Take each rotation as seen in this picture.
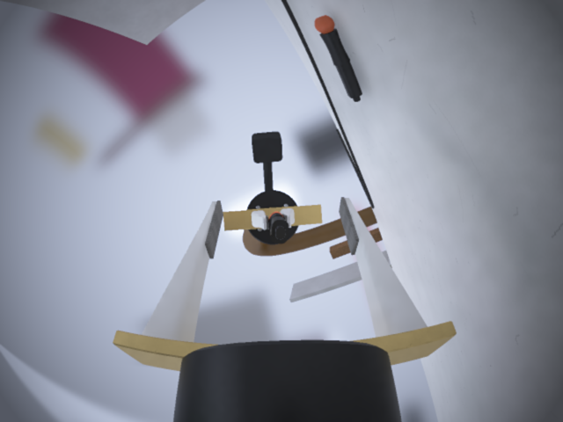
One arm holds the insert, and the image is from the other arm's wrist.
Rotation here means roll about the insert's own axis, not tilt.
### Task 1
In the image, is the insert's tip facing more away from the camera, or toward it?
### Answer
toward
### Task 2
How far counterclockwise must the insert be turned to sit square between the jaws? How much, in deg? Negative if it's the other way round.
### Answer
10
